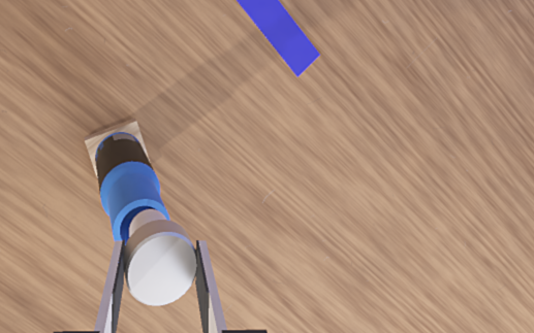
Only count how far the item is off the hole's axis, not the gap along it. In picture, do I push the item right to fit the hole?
No
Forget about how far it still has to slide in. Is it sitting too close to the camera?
Yes
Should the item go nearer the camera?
No
